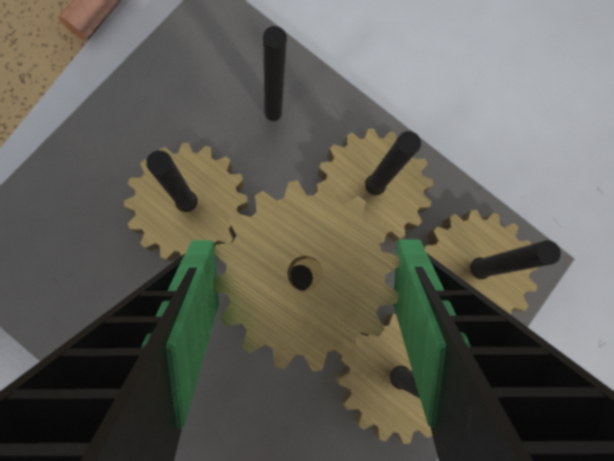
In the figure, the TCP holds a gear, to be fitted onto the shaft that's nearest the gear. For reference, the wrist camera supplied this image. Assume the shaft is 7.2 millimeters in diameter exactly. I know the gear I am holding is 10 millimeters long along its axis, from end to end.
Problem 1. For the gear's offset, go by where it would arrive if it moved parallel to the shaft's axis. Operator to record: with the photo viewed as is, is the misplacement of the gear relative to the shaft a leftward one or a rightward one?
Rightward
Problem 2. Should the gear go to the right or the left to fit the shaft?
It should go to the left.
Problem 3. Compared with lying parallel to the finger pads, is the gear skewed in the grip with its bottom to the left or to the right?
right
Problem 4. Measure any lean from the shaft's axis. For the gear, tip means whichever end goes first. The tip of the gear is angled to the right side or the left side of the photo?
It is angled to the right side.
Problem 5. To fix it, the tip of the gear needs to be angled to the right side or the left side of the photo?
It needs to be angled to the left side.
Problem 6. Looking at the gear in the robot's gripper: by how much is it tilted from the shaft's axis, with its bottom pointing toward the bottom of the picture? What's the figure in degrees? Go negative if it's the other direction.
-2
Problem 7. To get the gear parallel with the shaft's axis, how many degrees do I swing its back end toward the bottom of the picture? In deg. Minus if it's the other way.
-2
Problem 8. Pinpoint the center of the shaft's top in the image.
(300, 277)
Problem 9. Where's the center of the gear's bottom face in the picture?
(306, 275)
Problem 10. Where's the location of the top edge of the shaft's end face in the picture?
(300, 264)
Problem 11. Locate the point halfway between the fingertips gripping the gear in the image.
(305, 273)
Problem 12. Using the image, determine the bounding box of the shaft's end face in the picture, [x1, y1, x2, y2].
[287, 264, 313, 290]
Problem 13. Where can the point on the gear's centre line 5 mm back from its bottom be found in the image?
(305, 274)
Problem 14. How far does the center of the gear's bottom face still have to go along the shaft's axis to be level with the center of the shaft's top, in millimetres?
Can't tell exactly from nearly end-on: about 4 to 20 mm. A look from the side would help.
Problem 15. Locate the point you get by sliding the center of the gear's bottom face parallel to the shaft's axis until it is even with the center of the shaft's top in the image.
(304, 278)
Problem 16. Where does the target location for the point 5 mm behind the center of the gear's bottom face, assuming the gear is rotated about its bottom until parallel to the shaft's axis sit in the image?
(308, 273)
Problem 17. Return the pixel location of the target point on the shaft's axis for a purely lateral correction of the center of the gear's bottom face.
(302, 274)
